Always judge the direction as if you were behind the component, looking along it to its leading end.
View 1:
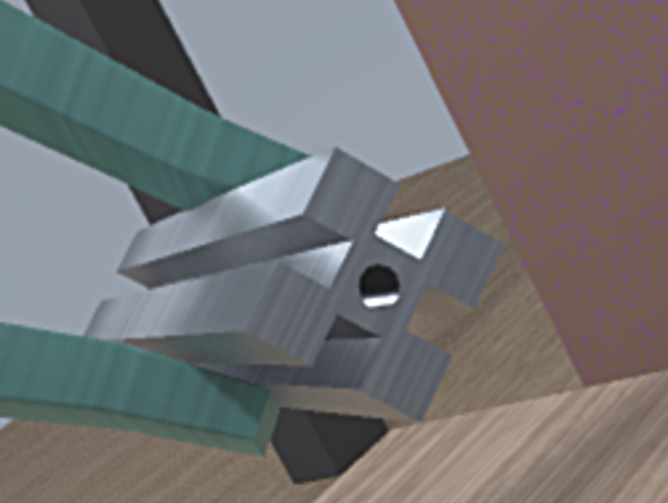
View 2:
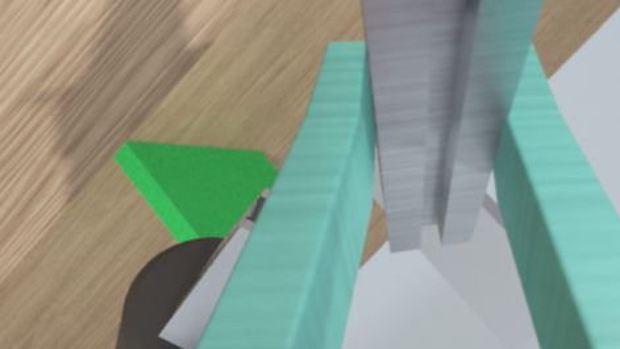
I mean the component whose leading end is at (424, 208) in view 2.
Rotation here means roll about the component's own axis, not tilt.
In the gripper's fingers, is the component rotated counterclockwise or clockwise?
counterclockwise
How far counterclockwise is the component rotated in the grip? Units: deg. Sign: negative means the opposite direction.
+7
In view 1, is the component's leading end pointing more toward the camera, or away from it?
toward
